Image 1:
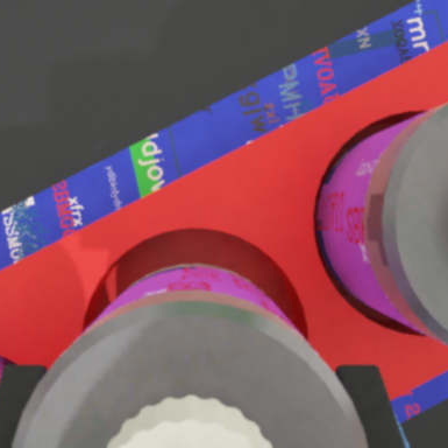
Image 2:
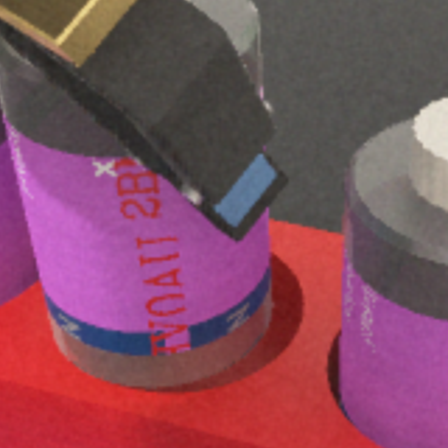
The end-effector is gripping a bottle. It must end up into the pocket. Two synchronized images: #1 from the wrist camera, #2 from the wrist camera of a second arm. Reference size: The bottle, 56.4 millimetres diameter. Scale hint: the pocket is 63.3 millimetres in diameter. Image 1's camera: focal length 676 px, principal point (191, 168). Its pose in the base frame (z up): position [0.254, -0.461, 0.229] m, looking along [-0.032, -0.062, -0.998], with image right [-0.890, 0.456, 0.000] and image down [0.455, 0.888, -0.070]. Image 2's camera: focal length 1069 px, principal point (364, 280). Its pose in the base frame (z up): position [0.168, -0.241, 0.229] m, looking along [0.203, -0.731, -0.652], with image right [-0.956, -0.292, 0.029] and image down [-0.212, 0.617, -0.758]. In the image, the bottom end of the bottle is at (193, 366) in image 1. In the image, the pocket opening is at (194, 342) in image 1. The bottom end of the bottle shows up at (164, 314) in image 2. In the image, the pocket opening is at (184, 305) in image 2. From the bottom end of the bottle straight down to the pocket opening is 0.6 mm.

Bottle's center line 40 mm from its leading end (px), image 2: (147, 189)
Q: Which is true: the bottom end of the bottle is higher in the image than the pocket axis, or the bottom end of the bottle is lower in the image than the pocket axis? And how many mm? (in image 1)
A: Lower, 6.3 mm
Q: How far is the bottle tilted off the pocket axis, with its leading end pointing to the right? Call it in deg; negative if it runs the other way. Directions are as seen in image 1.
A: +0.6
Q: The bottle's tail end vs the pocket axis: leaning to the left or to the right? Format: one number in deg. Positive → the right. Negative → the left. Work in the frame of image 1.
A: -0.6
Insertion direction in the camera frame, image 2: [-0.03, 0.76, 0.65]
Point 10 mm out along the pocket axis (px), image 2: (181, 277)
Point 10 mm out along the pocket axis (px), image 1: (195, 349)
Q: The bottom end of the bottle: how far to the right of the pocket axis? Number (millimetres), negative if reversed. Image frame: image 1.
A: -0.4
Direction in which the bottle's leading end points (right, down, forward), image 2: [-0.02, 0.76, 0.65]
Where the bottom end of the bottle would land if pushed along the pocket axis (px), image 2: (164, 316)
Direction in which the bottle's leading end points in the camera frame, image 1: [0.01, 0.07, 1.00]
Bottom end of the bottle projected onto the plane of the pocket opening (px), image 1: (193, 365)
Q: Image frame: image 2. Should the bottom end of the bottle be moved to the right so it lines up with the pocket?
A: Yes
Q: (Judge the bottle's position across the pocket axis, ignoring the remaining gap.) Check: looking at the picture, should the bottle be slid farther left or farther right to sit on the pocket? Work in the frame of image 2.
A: Farther right
